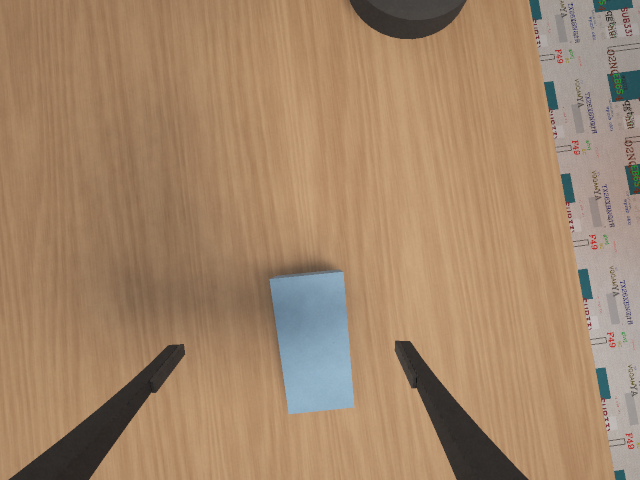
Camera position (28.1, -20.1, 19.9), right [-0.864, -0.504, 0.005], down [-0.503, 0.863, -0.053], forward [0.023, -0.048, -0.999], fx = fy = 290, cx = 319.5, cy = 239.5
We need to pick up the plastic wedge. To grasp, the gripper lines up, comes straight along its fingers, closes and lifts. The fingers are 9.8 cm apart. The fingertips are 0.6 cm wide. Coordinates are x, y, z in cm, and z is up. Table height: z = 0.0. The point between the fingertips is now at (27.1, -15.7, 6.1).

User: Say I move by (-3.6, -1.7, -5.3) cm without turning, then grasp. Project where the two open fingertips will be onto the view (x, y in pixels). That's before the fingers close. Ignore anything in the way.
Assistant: (284, 327) and (434, 324)

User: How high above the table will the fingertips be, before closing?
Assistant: 0.8 cm

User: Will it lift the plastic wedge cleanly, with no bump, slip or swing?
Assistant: No.
